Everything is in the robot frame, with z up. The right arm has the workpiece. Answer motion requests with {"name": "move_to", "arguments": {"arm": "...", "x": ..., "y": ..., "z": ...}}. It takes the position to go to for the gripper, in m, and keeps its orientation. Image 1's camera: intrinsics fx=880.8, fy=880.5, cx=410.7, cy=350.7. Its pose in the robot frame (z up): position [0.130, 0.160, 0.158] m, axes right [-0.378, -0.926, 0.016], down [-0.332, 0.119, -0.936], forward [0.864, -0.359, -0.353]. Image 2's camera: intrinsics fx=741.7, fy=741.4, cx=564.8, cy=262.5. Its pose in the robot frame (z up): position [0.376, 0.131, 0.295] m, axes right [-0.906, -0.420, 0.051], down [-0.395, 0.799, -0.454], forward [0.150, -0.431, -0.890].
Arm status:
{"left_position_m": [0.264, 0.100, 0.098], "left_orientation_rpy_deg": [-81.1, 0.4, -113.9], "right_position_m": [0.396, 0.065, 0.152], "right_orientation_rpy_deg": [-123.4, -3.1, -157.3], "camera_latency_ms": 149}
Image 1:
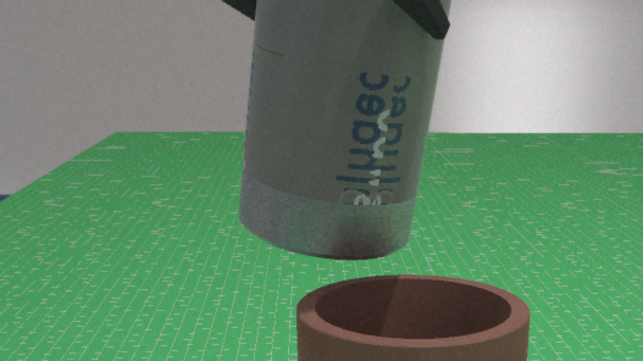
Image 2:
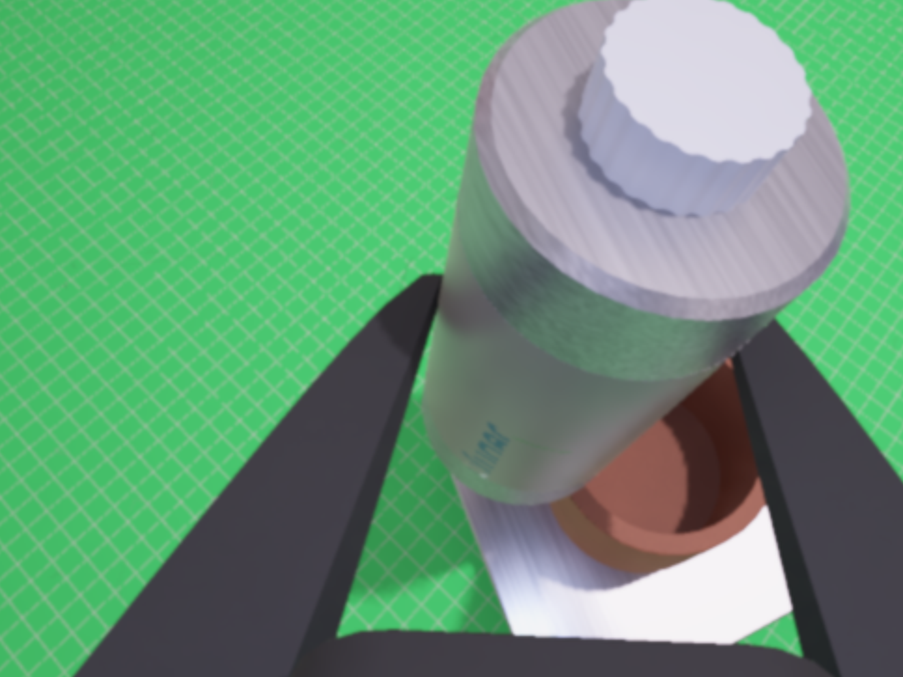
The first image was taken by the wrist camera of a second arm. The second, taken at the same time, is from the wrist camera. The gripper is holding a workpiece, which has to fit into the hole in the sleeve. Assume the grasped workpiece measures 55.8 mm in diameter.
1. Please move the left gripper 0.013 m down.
{"name": "move_to", "arguments": {"arm": "left", "x": 0.264, "y": 0.100, "z": 0.085}}
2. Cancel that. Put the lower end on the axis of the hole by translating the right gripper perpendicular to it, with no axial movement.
{"name": "move_to", "arguments": {"arm": "right", "x": 0.356, "y": 0.050, "z": 0.152}}
